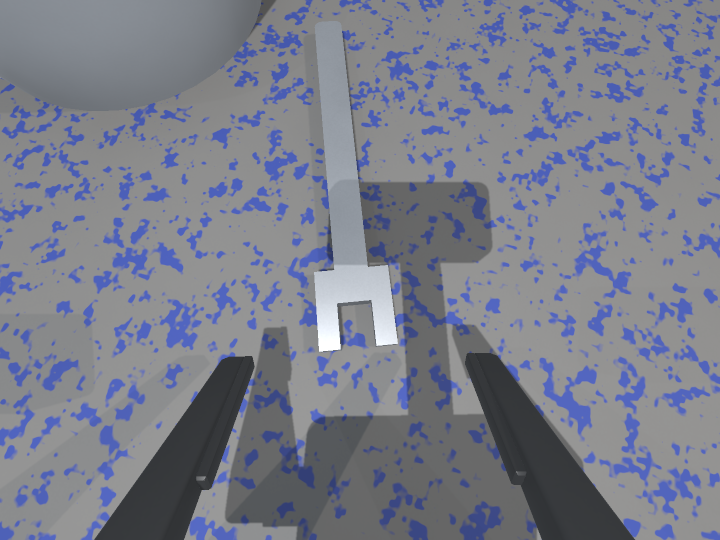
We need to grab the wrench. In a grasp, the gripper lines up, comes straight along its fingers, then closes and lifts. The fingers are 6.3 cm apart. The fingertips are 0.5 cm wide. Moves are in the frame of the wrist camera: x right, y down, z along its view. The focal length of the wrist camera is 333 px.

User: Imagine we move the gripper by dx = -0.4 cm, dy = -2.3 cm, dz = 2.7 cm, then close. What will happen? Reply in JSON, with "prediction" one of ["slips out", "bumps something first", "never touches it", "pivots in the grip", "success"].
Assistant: {"prediction": "slips out"}

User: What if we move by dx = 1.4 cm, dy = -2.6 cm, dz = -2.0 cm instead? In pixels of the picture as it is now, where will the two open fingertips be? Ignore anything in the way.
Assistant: (287, 275) and (551, 272)

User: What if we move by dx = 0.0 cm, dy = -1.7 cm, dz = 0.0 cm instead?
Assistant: (254, 302) and (465, 299)
